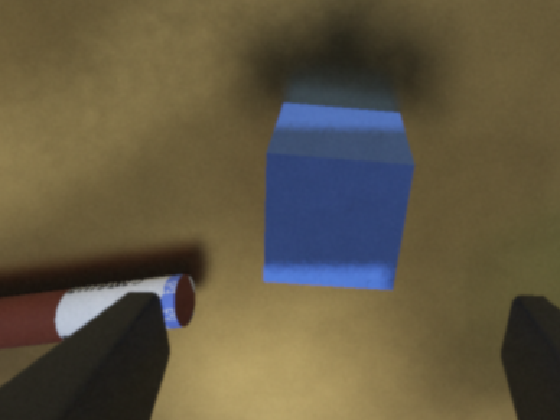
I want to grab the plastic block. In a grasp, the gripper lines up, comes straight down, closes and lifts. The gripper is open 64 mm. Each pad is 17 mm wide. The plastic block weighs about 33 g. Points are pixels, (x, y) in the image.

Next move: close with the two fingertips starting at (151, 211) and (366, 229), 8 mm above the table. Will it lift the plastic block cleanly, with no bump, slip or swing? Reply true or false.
false
